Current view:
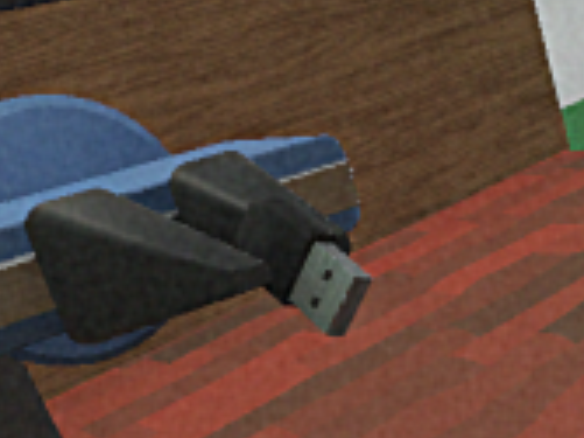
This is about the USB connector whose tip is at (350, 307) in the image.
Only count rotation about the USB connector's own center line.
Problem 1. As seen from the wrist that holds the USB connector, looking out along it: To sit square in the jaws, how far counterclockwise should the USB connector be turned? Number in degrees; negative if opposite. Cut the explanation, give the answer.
-29
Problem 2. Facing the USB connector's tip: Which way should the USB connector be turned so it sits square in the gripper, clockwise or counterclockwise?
Counterclockwise
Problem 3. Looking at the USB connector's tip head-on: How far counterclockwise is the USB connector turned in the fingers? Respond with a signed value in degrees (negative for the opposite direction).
-29
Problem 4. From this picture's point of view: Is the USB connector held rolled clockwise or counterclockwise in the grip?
Clockwise
